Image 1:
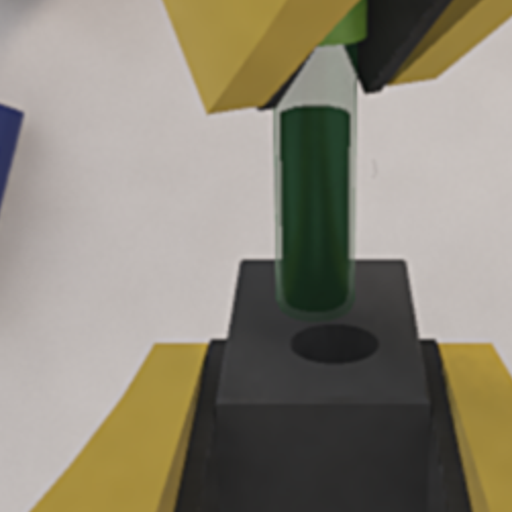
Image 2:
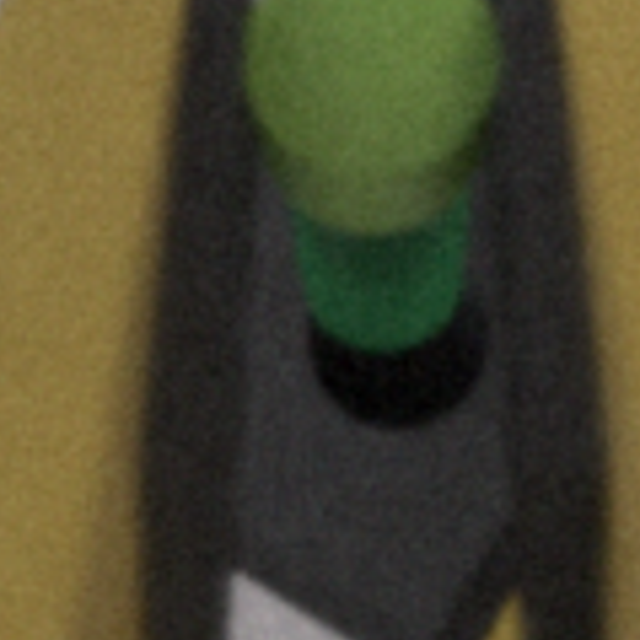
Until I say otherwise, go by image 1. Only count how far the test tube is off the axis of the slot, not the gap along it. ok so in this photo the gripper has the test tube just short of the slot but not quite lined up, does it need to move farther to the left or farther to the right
farther to the right

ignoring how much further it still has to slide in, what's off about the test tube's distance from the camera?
it's too far

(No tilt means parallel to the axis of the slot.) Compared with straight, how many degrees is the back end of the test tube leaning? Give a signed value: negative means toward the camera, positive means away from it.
-2°
